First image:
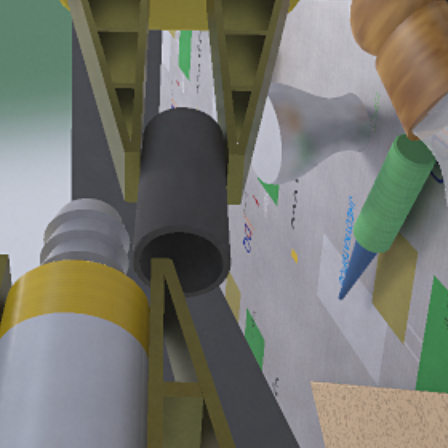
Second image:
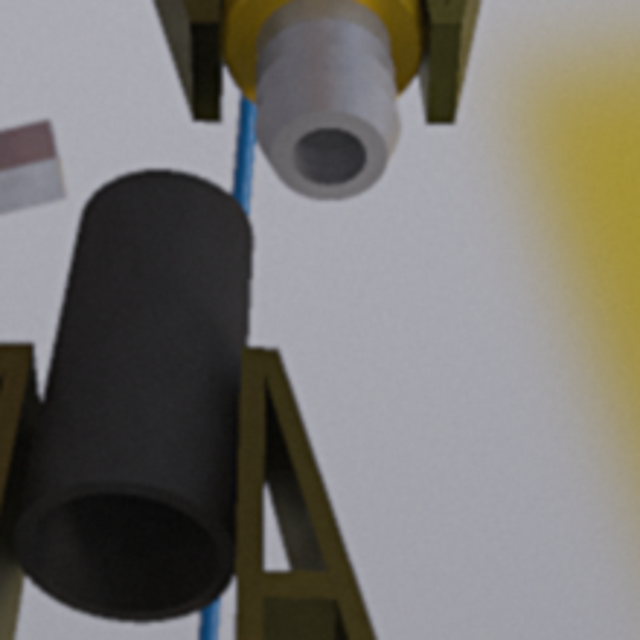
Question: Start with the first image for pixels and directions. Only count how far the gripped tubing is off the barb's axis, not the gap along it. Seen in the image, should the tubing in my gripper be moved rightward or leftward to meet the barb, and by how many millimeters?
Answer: Leftward, 16.6 mm

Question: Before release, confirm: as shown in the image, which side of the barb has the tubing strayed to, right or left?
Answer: Right

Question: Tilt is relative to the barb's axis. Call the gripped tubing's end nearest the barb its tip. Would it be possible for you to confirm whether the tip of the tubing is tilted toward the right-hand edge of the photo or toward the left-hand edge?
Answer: It is tilted toward the left-hand edge.

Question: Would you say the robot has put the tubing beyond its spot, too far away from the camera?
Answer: Yes

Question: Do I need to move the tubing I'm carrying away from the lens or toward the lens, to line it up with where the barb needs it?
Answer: I need to move it toward the lens.

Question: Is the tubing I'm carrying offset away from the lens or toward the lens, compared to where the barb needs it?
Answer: It's offset away from the lens.
